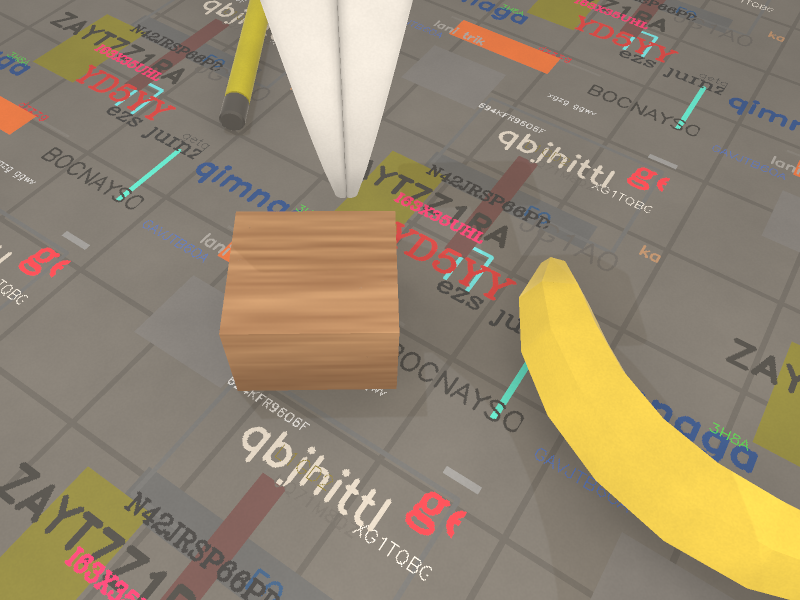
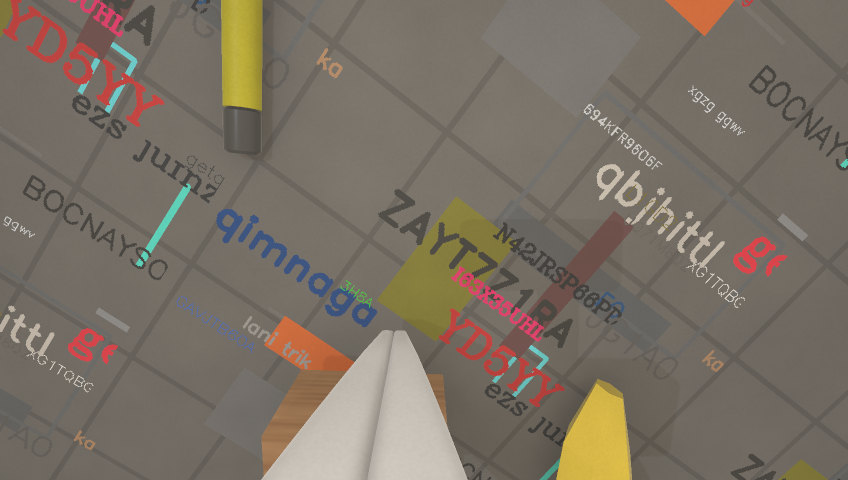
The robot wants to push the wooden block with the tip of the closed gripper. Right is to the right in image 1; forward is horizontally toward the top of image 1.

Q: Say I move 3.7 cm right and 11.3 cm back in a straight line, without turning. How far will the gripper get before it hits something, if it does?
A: About 2.2 cm
